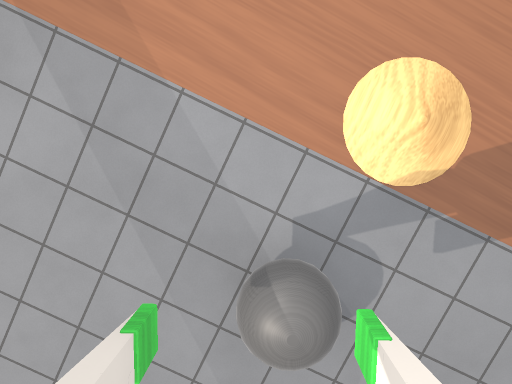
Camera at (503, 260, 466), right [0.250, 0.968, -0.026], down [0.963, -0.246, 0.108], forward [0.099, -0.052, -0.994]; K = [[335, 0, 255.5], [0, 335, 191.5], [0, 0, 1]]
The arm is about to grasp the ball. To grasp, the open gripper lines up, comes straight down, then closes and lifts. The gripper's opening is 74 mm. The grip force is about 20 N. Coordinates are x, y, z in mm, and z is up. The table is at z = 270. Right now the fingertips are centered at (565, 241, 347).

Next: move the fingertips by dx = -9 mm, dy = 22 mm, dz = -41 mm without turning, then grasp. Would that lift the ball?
No.
